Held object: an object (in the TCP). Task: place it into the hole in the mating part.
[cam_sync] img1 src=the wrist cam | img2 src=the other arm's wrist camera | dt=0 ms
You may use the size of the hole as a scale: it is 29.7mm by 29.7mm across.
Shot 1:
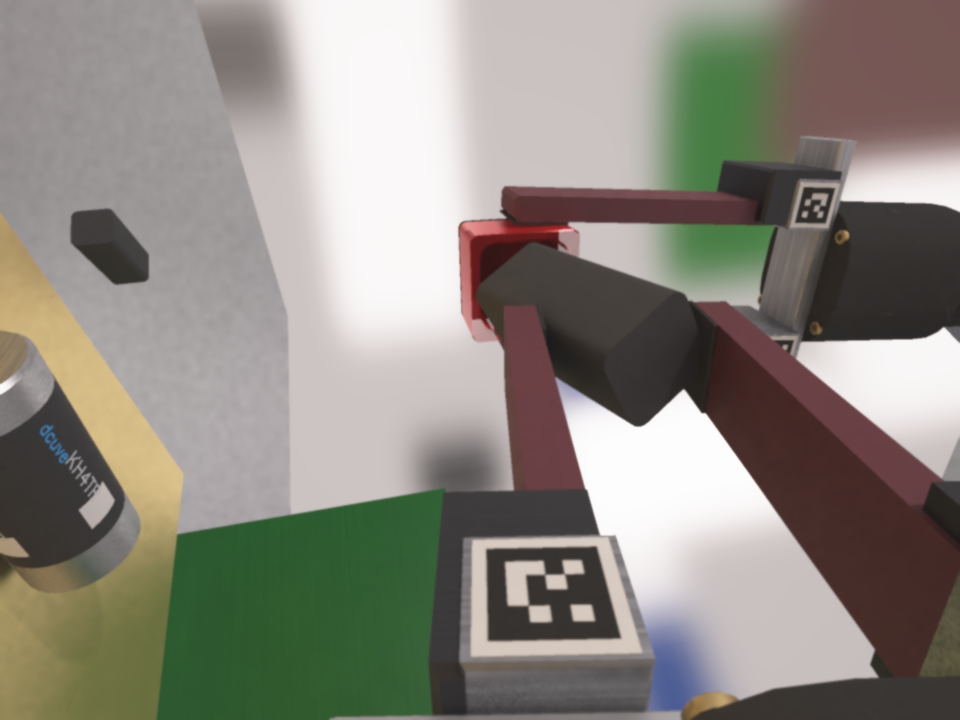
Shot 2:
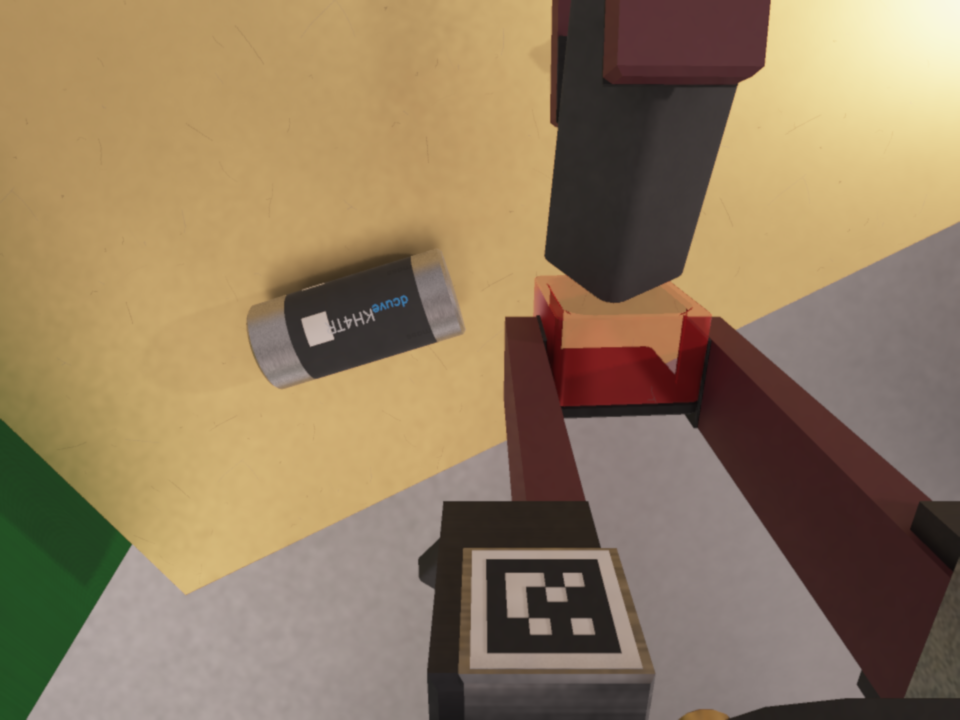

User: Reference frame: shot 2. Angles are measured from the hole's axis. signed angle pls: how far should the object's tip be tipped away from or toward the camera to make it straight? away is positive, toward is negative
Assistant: -18°
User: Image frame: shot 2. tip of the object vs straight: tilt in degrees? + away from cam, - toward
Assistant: +18°
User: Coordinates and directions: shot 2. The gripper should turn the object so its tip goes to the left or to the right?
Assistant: So the tip goes to the right.
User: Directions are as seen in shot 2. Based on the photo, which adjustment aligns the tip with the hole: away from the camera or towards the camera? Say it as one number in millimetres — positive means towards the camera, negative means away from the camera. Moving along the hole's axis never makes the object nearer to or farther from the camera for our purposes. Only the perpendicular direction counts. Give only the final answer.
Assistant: 2.4
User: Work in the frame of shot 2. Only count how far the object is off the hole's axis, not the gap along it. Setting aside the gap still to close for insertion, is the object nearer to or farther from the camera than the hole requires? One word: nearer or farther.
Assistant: farther
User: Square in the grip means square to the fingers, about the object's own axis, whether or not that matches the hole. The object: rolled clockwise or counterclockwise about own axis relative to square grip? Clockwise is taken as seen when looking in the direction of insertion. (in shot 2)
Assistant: counterclockwise
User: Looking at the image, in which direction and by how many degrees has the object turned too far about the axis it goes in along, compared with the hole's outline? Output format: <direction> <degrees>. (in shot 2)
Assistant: counterclockwise 30
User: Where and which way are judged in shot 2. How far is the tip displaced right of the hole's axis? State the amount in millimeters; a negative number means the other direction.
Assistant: -1.4
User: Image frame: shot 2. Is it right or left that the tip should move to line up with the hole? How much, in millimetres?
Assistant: 1.4 mm right
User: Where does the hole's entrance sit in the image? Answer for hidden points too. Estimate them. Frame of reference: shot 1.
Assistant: (525, 287)
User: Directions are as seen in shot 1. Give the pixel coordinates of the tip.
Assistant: (522, 296)
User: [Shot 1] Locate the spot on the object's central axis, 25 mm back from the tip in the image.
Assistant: (570, 319)
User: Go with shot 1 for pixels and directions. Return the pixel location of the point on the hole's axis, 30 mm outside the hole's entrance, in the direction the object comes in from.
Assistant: (552, 317)
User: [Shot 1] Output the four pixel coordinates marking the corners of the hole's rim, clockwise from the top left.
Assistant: (480, 245), (570, 239), (567, 326), (482, 333)
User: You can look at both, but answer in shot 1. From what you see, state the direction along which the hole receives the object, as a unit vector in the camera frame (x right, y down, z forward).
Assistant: [-0.18, -0.40, 0.90]
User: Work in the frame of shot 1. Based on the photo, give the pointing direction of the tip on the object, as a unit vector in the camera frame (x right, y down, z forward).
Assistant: [-0.49, -0.35, 0.80]
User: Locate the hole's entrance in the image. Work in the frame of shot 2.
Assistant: (615, 293)
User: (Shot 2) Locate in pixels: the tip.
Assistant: (612, 262)
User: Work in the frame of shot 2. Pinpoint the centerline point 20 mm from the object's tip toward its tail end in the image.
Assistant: (627, 188)
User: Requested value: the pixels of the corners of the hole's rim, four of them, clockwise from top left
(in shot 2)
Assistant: (546, 278), (653, 276), (696, 311), (569, 314)
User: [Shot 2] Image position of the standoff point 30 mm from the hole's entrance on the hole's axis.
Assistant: (627, 169)
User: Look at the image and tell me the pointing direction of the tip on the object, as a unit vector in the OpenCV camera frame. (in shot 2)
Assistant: [-0.02, 0.74, 0.67]
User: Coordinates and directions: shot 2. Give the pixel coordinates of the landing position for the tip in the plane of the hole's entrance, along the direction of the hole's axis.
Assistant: (610, 290)
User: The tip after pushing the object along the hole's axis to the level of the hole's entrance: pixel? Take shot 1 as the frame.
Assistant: (517, 289)
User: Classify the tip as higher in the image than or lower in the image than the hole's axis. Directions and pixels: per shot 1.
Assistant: lower
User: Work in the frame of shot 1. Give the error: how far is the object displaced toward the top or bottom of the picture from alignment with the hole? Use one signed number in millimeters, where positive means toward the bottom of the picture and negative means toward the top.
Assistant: +0.7 mm
